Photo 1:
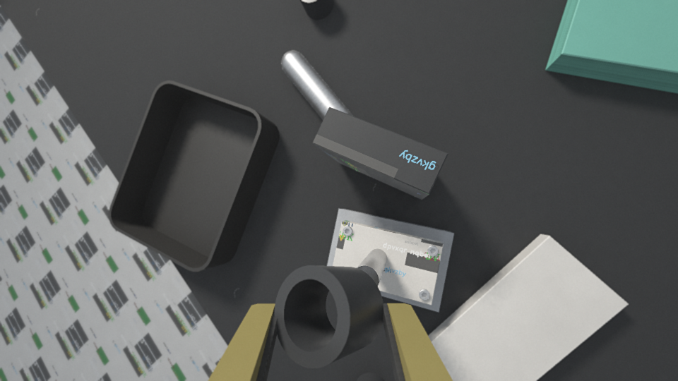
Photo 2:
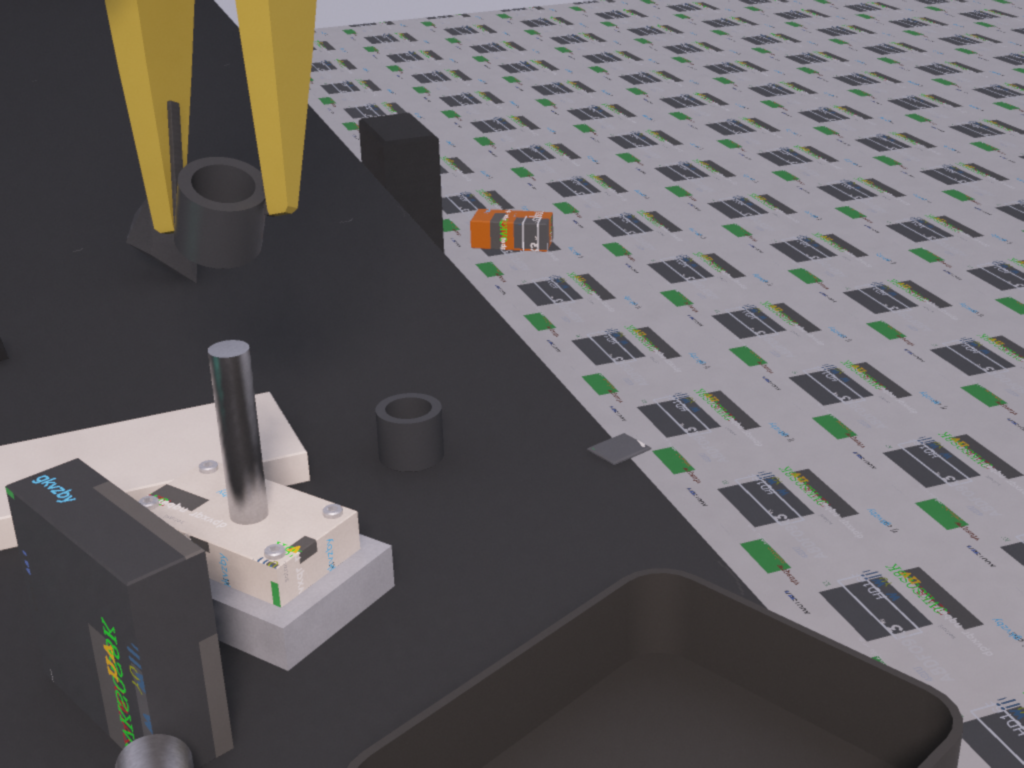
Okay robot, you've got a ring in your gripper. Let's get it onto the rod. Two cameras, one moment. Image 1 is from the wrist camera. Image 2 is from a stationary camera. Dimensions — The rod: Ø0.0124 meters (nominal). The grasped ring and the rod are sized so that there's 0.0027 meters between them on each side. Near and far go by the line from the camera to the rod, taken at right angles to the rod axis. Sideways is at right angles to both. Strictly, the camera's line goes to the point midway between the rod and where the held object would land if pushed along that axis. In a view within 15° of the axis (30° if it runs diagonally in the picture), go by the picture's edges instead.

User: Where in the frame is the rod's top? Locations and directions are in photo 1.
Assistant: (364, 279)
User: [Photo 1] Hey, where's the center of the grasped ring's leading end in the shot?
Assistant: (348, 306)
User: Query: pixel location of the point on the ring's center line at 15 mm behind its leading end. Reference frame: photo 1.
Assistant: (322, 311)
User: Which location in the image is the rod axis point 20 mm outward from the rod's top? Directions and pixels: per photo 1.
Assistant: (357, 292)
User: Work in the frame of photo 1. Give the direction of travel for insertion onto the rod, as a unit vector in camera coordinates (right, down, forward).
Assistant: [0.23, 0.07, 0.97]
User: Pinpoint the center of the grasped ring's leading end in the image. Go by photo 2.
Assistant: (218, 241)
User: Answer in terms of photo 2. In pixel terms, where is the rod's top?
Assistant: (228, 348)
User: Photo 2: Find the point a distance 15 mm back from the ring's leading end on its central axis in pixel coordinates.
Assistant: (221, 200)
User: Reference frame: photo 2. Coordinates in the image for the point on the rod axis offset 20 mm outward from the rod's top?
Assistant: (220, 287)
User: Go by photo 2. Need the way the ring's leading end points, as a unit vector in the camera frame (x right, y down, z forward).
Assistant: [-0.21, 0.71, 0.67]
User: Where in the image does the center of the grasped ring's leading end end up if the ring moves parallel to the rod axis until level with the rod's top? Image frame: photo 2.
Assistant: (231, 348)
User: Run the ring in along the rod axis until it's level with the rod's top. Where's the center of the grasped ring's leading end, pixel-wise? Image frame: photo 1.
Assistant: (363, 281)
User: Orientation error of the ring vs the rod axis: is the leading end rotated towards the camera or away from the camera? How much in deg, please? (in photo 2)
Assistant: 20° away
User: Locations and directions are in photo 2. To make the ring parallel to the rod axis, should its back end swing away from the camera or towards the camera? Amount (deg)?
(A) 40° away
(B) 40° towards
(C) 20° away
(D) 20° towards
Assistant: C
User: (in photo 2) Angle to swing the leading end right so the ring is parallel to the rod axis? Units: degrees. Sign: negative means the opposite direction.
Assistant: 9
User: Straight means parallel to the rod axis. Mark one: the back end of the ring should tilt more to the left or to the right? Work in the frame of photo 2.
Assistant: left
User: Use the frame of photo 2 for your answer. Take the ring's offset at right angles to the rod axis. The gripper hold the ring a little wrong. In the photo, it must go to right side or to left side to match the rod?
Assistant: Left side
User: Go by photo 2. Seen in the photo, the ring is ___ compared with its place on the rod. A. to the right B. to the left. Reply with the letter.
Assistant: A
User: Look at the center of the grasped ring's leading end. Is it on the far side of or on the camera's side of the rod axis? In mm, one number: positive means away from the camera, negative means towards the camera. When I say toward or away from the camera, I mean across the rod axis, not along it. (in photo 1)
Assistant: 0.8
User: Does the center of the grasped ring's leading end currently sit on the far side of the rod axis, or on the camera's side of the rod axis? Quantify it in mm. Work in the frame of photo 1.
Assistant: 0.8 mm to the far side
